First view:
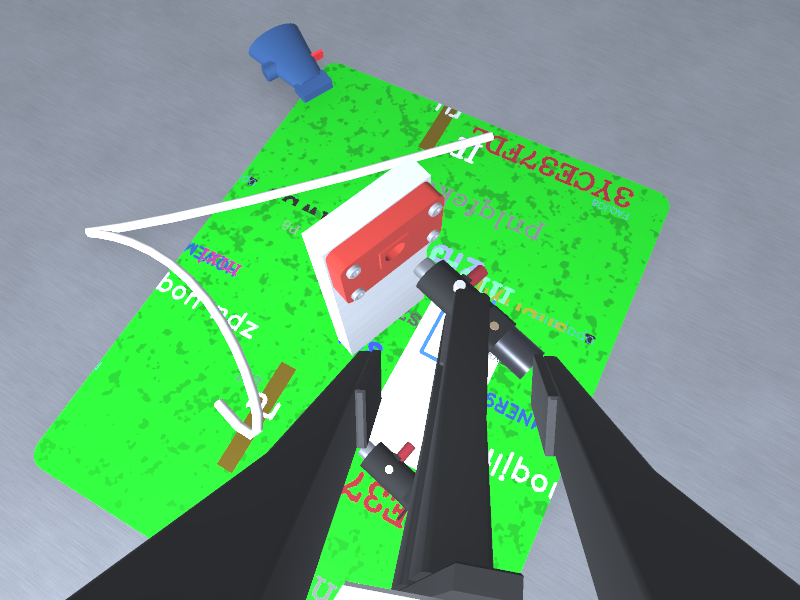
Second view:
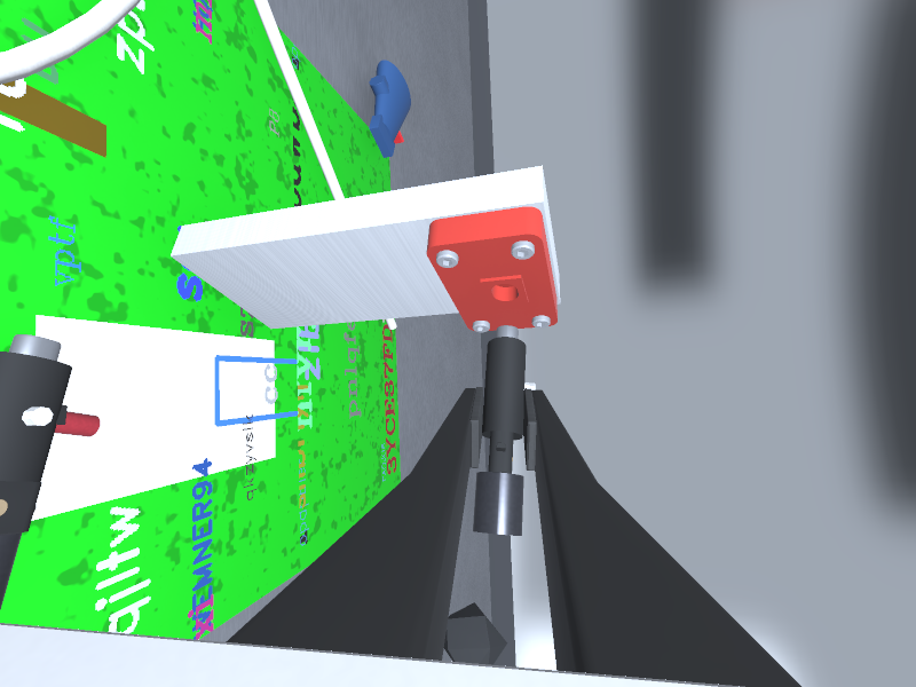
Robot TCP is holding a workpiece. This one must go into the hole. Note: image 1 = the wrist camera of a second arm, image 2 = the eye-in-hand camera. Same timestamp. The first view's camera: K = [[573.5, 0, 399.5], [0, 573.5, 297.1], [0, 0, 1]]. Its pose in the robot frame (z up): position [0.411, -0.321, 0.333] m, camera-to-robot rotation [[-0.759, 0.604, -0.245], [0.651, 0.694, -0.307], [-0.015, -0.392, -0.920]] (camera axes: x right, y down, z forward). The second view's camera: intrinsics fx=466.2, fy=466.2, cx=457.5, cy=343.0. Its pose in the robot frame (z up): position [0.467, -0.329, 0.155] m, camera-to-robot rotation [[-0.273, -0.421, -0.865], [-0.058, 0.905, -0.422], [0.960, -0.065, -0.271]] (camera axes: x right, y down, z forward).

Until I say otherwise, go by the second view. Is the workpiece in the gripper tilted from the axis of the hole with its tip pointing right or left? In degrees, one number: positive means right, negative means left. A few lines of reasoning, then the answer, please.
Tip at (507, 330)
50 mm back along its center line: (498, 503)
If it were straight, that would be at (504, 502)
The difference has a component of 6.2 px left
At about 3.8 px/mm, that's 6.2 / 3.8 = 1.6 mm
Its back end leans asin(1.6 / 50) = 2° that way, so its tip points right
=> 2
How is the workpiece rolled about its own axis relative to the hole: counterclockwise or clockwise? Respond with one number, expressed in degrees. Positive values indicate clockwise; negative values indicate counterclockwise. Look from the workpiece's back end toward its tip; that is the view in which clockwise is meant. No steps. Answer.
11
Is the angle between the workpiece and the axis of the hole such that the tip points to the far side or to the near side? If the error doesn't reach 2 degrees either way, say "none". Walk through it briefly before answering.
If it were straight, the workpiece would be seen about 63° from end-on
It's seen about 68° from end-on
Its back end leans 68 - 63 = 5° to the far side, so its tip points to the near side
=> Near side
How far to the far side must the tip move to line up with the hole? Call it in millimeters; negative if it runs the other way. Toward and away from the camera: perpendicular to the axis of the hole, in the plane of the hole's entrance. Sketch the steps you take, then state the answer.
The second view: tip at (507, 330), hole at (505, 292)
The first view: tip at (421, 264), hole at (395, 251)
Let g be the gap along the axis, d the offset away from the second view's camera, and s the offset to the right in the second view
s ≈ 0.9 mm
In the second view it looks 11.5 mm out along the axis: 0.85 g + 0.52 d = 11.5
In the first view it looks 3.8 mm across the axis (right is positive): 0.88 d + 0.48 s = 3.8
Solving: g = 11.2 mm, d = 3.8 mm
=> -3.8
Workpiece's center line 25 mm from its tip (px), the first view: (467, 307)
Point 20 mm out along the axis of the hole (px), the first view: (428, 286)
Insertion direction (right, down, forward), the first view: [-0.65, -0.69, 0.31]
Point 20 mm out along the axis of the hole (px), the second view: (504, 351)
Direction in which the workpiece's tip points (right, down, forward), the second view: [0.08, -0.94, 0.34]
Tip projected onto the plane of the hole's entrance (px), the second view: (507, 299)
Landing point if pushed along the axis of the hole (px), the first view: (402, 245)
